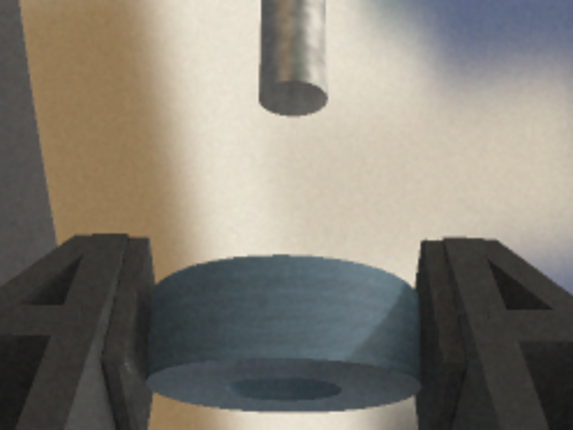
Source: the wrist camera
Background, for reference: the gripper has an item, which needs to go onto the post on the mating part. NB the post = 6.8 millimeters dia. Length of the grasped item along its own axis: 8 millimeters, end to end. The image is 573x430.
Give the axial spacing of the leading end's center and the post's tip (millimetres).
20.3 mm
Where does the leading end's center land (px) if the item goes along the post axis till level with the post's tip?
[286, 106]
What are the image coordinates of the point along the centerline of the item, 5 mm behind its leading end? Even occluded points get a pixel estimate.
[284, 354]
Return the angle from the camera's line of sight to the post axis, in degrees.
58.6 degrees
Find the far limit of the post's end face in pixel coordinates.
[292, 116]
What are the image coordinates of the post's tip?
[293, 99]
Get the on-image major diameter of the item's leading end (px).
267 px
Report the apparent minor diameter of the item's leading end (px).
81 px
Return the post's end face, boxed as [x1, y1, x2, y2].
[258, 80, 327, 116]
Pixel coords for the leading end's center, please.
[285, 300]
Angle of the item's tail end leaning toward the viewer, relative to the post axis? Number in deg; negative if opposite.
0.0
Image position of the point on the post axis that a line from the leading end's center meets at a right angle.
[291, 295]
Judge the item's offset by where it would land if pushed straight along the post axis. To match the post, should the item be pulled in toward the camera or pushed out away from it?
Pulled in
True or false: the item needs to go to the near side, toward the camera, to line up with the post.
True
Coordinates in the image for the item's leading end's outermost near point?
[284, 253]
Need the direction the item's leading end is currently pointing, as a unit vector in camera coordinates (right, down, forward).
[0.02, -0.96, 0.29]
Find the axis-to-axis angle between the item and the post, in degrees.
0.3 degrees
